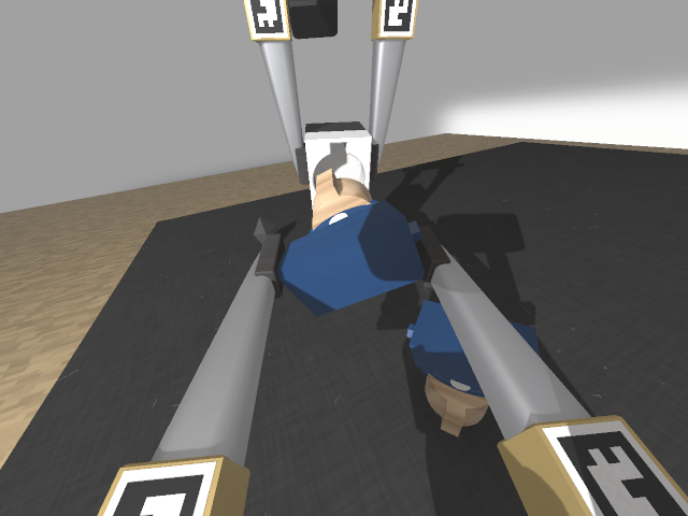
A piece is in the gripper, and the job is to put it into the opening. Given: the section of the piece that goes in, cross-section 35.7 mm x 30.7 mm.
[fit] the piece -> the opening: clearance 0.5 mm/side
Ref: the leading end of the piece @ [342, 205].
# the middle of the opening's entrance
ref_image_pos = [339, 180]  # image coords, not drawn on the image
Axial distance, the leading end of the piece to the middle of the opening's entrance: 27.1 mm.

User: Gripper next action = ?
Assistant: Swing the piece's rear end 2° right, pivoting on its leading end. Roll it 25° clockwise, as seen from its rear end. Move the piece 2 mm right and 2 mm toward the camera. Then slide it straight in.

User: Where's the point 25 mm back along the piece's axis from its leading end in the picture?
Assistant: [346, 232]

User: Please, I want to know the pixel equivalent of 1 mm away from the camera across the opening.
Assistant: 1.6

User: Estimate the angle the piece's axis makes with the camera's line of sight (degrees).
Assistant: 29

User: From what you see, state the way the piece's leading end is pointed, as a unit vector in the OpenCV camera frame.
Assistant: [-0.08, -0.66, 0.75]

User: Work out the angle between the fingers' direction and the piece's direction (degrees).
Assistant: 0

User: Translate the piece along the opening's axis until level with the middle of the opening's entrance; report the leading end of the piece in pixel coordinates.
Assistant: [337, 184]

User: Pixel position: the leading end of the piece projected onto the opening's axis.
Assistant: [345, 200]
